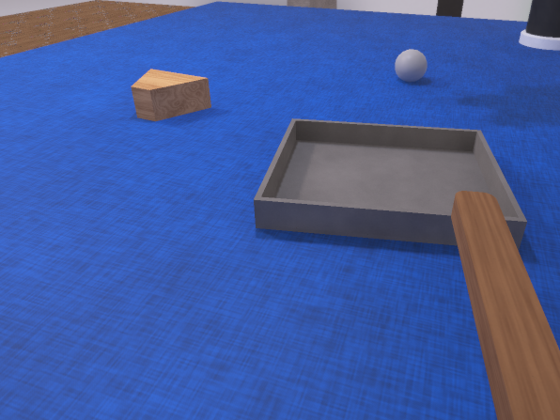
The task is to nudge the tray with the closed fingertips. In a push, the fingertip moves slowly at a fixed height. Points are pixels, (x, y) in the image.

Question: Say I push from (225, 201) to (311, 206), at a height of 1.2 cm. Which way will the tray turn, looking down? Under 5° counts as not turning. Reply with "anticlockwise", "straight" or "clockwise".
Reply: anticlockwise
